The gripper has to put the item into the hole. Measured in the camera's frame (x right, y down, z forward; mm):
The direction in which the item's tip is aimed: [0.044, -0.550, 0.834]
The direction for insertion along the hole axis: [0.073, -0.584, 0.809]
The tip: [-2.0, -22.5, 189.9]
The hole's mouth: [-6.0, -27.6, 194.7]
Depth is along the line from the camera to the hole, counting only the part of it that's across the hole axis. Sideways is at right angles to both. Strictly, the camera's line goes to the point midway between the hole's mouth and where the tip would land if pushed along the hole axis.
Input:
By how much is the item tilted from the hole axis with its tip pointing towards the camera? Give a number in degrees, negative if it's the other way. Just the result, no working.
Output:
-3
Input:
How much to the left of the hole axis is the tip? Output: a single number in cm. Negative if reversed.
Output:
-0.47
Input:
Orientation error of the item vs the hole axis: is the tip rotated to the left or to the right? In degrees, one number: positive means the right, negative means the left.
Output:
-1
